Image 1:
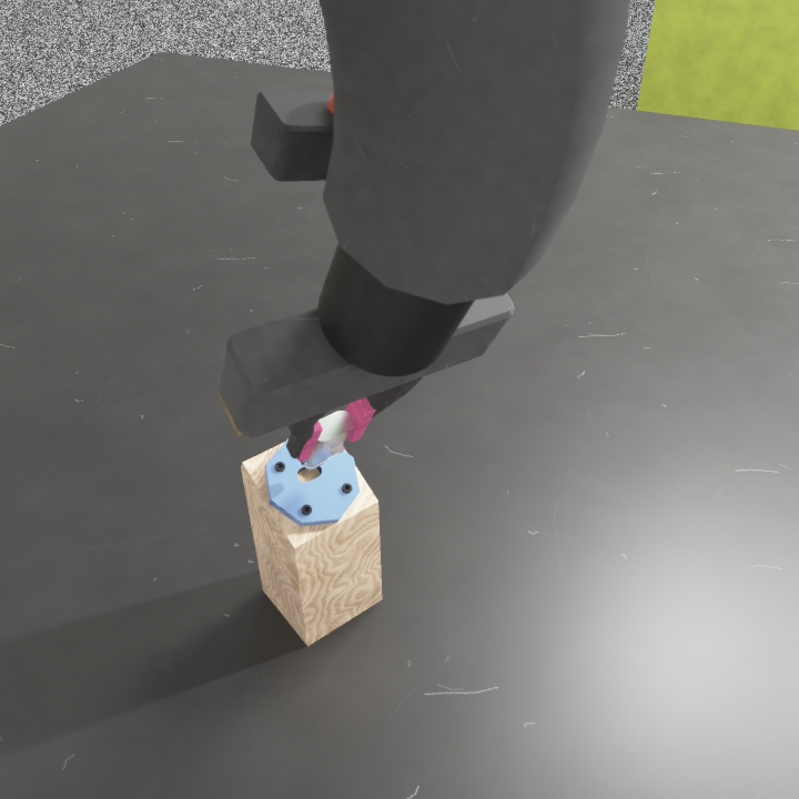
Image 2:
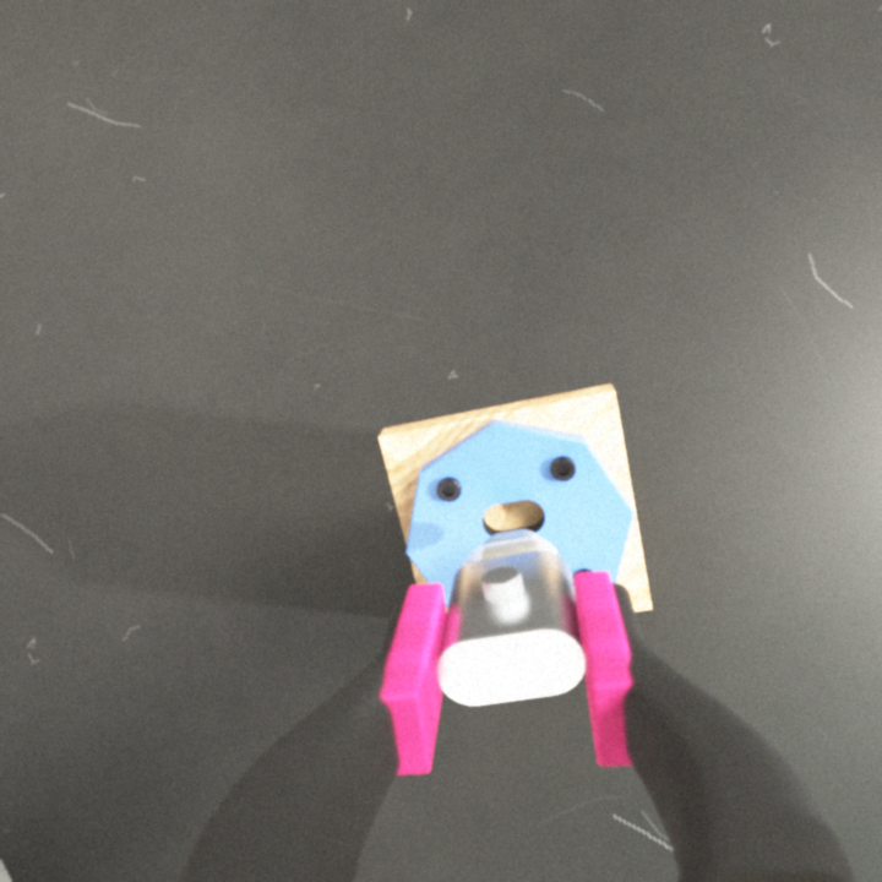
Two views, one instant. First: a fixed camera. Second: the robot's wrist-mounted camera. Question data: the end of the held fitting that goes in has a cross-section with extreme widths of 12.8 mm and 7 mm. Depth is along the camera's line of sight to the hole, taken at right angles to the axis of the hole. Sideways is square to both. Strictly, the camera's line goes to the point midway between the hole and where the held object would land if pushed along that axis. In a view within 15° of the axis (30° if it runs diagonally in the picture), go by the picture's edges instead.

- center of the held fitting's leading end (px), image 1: [313, 463]
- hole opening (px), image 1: [309, 472]
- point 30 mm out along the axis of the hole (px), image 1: [320, 450]
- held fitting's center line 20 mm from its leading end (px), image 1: [321, 448]
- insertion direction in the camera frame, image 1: [-0.28, 0.46, 0.84]
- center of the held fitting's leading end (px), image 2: [512, 542]
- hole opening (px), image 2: [513, 519]
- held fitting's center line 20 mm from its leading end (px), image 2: [511, 585]
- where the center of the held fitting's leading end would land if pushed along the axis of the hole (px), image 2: [512, 519]
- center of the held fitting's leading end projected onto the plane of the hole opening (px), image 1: [309, 472]
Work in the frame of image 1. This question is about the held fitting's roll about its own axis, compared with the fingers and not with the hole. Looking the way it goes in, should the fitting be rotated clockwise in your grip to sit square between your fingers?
Yes
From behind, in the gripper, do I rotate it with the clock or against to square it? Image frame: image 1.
with
